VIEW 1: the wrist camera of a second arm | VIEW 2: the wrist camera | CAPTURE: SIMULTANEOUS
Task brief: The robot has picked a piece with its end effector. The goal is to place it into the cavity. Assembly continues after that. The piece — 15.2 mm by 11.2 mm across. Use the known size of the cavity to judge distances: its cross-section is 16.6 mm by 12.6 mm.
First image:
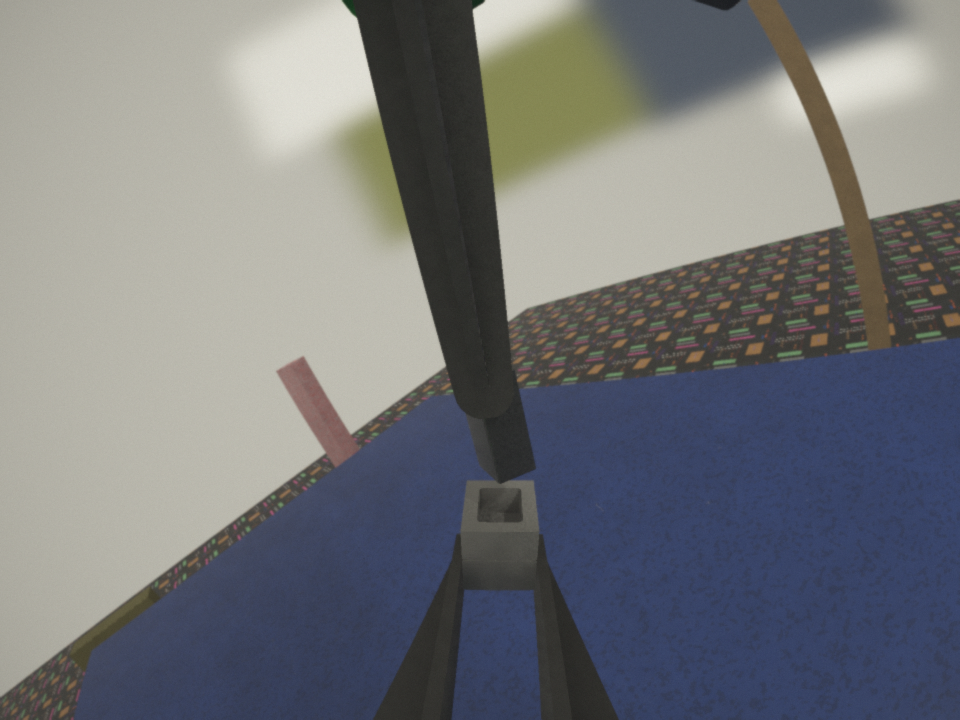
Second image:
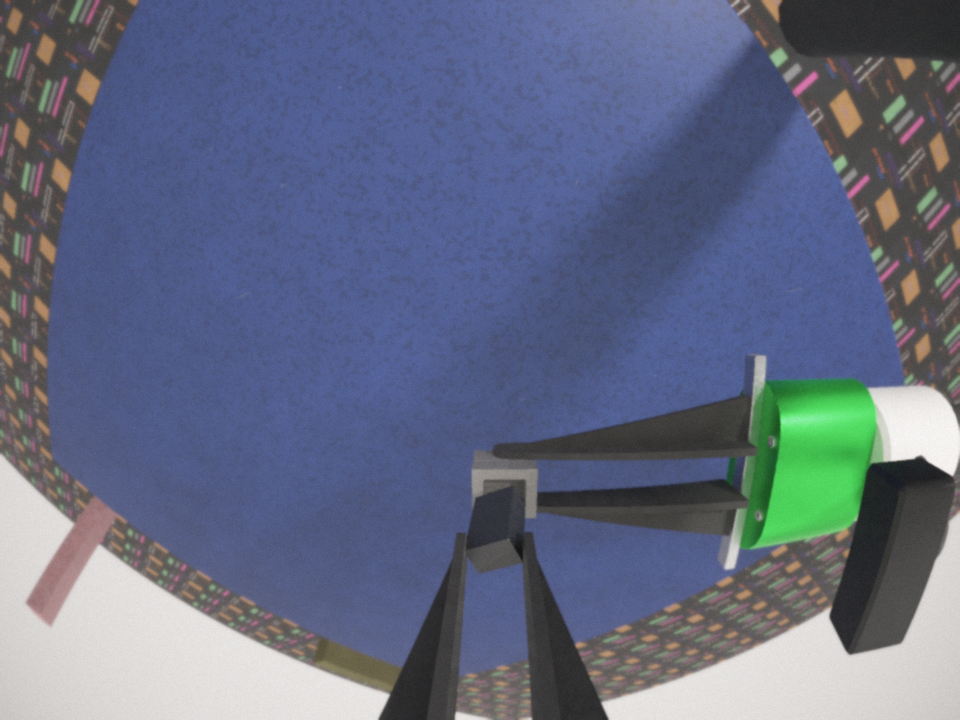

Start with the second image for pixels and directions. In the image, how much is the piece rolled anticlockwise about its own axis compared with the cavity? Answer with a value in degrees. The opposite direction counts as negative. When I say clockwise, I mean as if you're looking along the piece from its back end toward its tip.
25

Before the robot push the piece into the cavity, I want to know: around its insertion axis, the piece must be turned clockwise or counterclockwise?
Clockwise

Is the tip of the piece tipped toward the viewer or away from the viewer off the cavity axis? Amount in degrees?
13° toward

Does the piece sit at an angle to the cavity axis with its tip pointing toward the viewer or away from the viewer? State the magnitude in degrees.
13° toward

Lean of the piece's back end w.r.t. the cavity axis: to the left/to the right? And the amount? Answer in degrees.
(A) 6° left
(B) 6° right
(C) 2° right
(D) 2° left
A

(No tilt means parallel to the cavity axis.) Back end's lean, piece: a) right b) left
b

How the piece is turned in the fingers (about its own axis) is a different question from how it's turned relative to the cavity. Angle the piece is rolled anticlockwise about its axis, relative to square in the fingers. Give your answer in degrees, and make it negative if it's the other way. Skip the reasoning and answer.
25

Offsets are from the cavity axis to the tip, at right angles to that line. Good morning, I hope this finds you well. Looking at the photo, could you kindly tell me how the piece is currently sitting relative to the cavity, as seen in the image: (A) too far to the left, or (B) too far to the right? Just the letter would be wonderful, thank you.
A

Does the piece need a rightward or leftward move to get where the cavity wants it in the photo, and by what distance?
Rightward, 1.7 mm

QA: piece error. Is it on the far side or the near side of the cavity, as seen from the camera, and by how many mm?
Near side, 1.8 mm

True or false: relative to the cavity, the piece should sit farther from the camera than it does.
True
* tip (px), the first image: (506, 467)
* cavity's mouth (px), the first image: (500, 504)
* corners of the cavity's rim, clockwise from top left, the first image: (479, 487), (521, 487), (523, 522), (476, 522)
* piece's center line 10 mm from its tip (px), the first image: (498, 434)
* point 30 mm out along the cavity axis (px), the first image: (500, 409)
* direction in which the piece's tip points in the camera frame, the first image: [0.23, 0.95, 0.20]
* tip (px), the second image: (500, 502)
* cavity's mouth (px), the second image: (504, 494)
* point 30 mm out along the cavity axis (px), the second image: (506, 531)
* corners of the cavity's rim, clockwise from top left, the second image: (482, 479), (526, 479), (525, 508), (483, 509)
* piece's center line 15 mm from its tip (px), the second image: (496, 530)
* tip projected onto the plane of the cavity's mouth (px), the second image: (500, 490)
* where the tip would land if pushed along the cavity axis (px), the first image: (506, 500)
